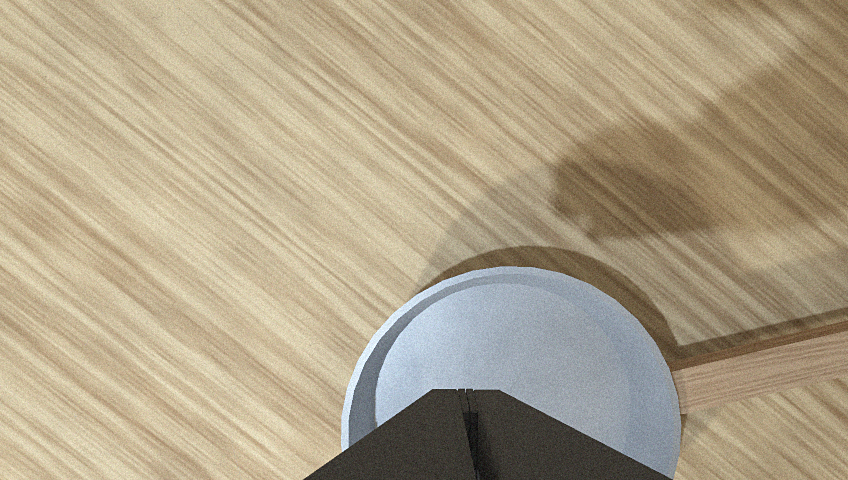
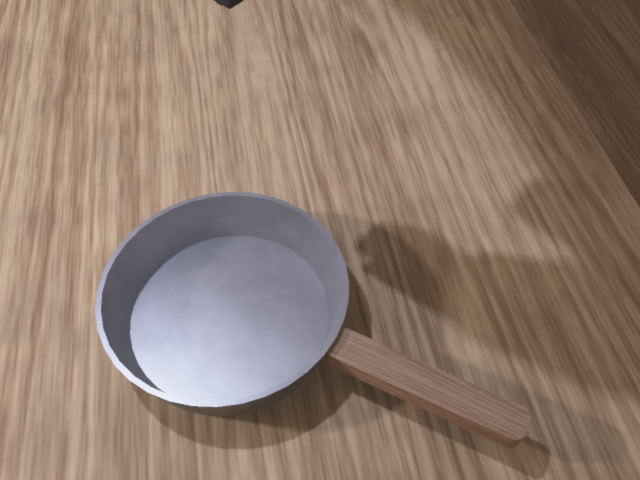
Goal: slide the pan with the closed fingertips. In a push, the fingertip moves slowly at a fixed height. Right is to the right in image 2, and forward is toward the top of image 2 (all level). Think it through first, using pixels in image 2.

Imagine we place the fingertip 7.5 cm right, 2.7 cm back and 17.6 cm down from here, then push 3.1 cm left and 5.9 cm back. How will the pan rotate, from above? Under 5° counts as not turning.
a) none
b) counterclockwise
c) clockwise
Center of mass: (239, 312)
Path: (362, 242) to (319, 315)
Looking along the push, its line passes 5.4 cm left of the center of mass.
Pushing on the left turns it clockwise.
Answer: c
